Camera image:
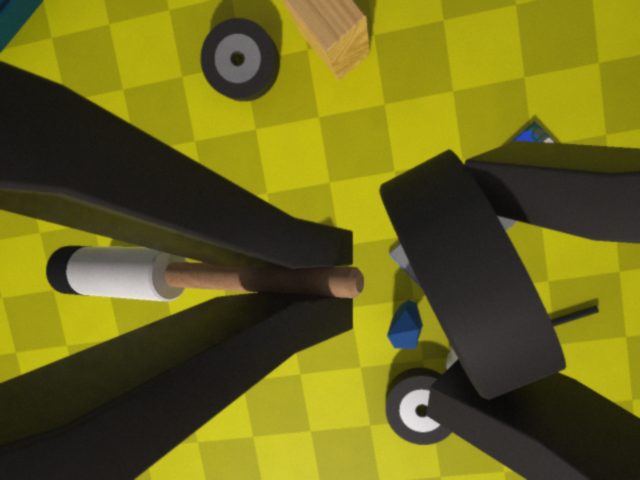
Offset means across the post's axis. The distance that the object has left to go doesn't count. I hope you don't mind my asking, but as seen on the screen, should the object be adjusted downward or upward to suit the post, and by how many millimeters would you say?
Upward, 1 mm
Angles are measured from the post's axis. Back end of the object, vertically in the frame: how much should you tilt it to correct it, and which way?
28°, down
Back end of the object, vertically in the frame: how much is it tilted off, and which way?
28°, up
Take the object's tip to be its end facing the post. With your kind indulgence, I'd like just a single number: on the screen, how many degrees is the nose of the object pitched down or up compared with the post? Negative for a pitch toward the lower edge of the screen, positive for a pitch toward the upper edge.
-28°
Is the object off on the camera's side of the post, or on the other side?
the camera's side
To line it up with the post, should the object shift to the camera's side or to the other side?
the other side
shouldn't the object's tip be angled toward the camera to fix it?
no
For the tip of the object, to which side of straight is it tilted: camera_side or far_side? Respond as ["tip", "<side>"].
["tip", "camera_side"]
